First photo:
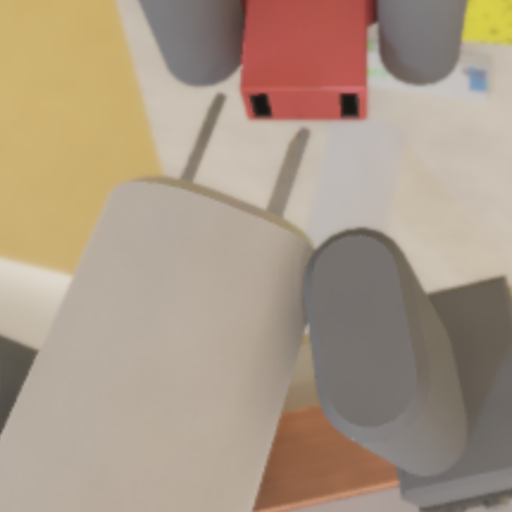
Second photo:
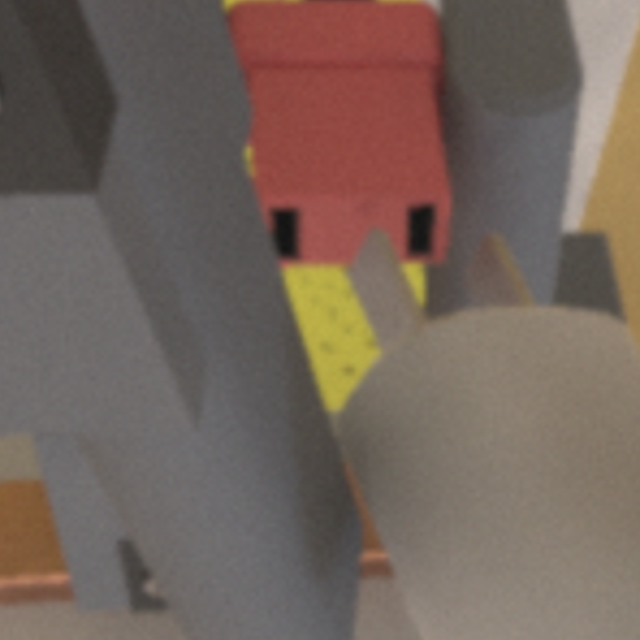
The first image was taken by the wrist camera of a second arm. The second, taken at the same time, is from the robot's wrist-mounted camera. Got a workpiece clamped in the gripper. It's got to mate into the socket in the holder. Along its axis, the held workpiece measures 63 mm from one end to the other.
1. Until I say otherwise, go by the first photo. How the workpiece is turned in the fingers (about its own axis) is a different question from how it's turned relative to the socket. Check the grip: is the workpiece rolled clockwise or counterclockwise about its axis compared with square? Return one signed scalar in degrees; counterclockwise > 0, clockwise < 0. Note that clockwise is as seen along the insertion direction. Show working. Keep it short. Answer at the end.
Across its tip, its midline runs from (213, 98) to (305, 136)
Square in the fingers, that would run from (215, 111) to (306, 124)
So it's rolled about 33° clockwise
Final answer: -33

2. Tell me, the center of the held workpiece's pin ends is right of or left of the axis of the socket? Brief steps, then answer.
Tip at (259, 117), socket at (305, 106)
Gap along the axis ≈ 2.0 mm
Pushed straight in, it lands at (260, 105)
Its miss has a component of 44.6 px left
Scale that way ≈ 7.01 px/mm
Offset = 44.6 / 7.01 = 6.4 mm
Final answer: Left

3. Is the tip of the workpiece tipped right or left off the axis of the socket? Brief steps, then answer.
Tip at (259, 117)
30 mm back along its center line: (182, 327)
If it were straight, that would be at (243, 336)
The difference has a component of 62.6 px left
At about 8.15 px/mm, that's 62.6 / 8.15 = 7.7 mm
Its back end leans asin(7.7 / 30) = 15° that way, so its tip points right
Final answer: Right

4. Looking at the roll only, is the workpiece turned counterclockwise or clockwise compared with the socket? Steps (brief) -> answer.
Across its tip, its midline runs from (213, 98) to (305, 136)
Matched to the socket, that would run from (212, 106) to (307, 129)
So it's rolled about 22° clockwise
Final answer: Clockwise

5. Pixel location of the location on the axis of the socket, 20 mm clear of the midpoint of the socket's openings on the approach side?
(299, 242)

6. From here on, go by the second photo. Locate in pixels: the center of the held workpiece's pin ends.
(422, 250)

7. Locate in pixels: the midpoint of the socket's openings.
(353, 233)

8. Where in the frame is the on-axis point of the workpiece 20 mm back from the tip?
(501, 414)

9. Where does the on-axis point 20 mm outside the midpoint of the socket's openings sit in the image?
(372, 404)

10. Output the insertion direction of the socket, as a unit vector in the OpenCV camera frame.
[-0.18, -0.86, 0.49]

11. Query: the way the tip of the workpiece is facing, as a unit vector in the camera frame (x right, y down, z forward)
[-0.42, -0.82, 0.40]

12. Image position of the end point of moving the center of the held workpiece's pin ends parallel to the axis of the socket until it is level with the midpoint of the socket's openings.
(420, 234)

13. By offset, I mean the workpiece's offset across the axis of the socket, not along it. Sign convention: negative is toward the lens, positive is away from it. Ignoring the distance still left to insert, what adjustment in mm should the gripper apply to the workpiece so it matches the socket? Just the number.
-1.1

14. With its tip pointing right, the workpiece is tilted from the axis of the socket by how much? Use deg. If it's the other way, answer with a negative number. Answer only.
-15

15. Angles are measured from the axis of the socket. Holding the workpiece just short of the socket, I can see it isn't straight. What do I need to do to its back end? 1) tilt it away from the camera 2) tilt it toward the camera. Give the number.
2

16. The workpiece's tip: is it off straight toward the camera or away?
Toward, by 3°.
